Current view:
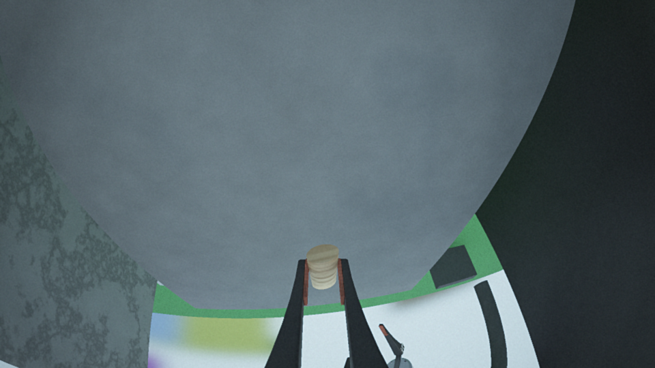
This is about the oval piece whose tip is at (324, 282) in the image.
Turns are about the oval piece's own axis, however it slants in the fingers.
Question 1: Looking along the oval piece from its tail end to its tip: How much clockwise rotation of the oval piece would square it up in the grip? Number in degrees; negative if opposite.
+13
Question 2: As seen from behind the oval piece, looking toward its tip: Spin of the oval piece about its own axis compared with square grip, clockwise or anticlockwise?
anticlockwise
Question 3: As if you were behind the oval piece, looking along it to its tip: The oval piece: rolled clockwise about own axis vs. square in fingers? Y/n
no
